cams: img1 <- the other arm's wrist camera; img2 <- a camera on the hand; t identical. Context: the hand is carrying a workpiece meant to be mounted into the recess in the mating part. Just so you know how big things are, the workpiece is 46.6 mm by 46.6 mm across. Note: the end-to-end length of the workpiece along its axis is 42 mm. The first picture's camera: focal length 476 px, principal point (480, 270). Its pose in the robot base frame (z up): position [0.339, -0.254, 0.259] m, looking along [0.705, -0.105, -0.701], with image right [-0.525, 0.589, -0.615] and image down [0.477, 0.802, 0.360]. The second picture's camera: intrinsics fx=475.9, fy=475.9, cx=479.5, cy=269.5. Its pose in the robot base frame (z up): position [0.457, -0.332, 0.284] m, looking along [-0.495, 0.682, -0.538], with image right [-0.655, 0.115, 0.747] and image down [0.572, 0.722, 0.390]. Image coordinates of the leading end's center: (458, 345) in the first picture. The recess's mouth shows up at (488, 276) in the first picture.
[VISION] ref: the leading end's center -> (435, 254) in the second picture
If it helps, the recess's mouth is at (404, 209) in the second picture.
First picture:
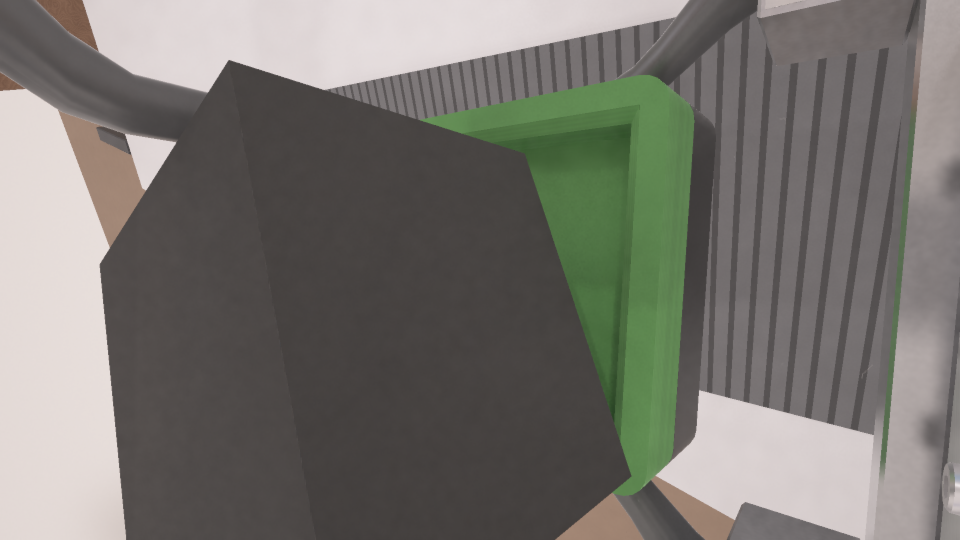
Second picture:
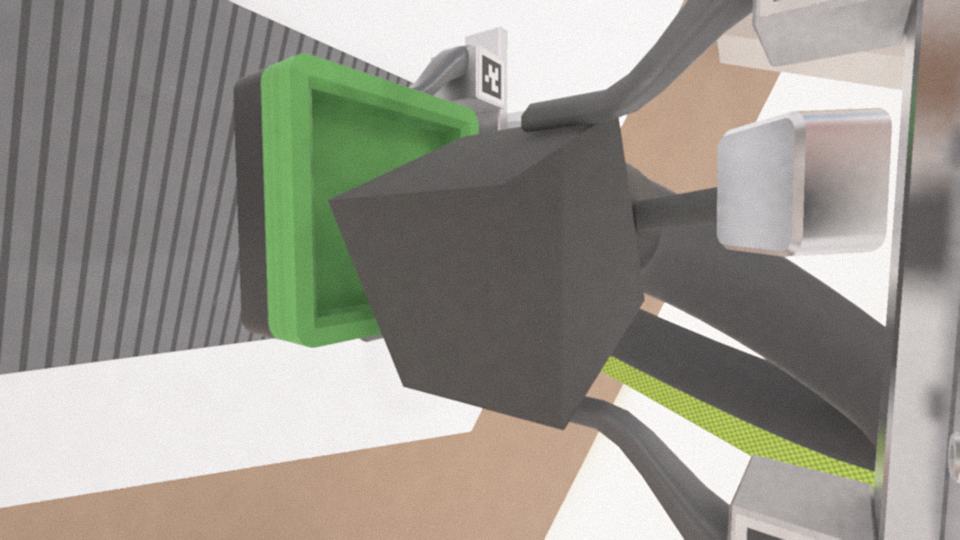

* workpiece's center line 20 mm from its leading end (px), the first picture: (358, 363)
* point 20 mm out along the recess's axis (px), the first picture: (404, 278)
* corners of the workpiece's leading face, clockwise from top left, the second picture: (327, 200), (463, 136), (505, 289), (402, 386)
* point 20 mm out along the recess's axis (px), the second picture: (464, 206)
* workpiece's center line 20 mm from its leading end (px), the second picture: (500, 255)
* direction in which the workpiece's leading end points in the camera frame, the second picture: [-0.79, -0.04, 0.61]
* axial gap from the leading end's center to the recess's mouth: 9.1 mm
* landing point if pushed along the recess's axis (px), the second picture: (409, 253)
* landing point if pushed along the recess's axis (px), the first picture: (492, 338)

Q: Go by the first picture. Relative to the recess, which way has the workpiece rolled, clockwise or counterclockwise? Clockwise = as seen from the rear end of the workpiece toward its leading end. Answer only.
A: counterclockwise

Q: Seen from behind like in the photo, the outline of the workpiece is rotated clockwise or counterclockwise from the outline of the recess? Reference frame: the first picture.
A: counterclockwise

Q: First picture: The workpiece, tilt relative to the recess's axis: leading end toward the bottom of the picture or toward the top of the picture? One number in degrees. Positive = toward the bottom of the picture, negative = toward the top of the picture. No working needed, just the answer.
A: 0

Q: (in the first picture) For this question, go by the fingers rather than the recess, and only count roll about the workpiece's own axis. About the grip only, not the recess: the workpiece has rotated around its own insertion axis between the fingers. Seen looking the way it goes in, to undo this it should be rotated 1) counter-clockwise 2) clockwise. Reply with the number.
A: 2
